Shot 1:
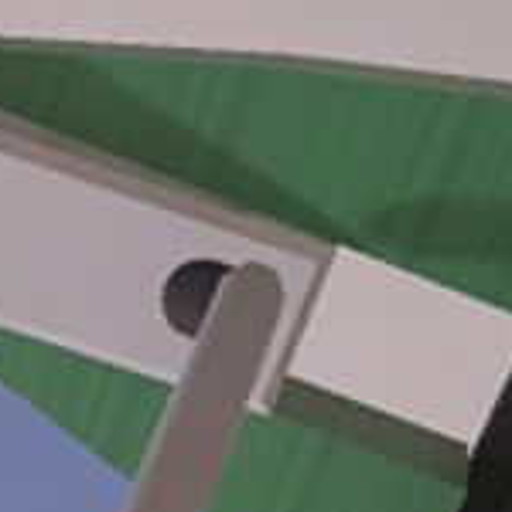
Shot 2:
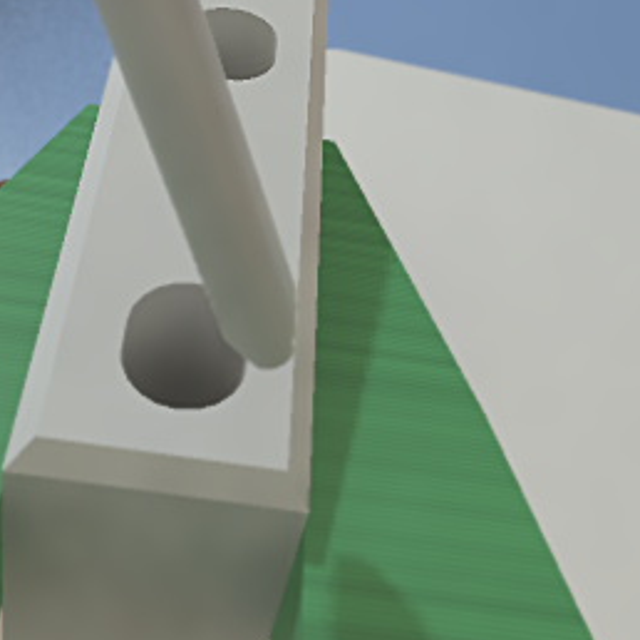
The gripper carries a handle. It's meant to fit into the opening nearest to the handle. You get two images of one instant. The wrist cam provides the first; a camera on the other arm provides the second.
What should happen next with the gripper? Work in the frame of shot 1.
Tilt the handle's back end 17.8° right and 18.7° toward the camera, pivoting on its leading end. Shift the handle 6 mm left and 4 mm away from the camera. Then slide it straight in.
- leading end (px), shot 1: [260, 275]
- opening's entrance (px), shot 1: [212, 303]
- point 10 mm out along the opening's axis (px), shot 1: [213, 326]
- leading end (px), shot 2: [273, 346]
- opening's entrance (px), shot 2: [186, 343]
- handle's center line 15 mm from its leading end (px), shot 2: [219, 199]
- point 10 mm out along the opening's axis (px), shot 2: [199, 265]
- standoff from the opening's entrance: 6 mm
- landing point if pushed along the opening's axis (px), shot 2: [262, 390]
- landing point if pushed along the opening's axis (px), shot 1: [258, 262]
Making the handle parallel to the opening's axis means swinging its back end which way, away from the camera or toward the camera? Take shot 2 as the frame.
toward
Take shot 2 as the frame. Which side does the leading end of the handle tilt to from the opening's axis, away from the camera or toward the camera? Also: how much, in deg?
6.9° toward
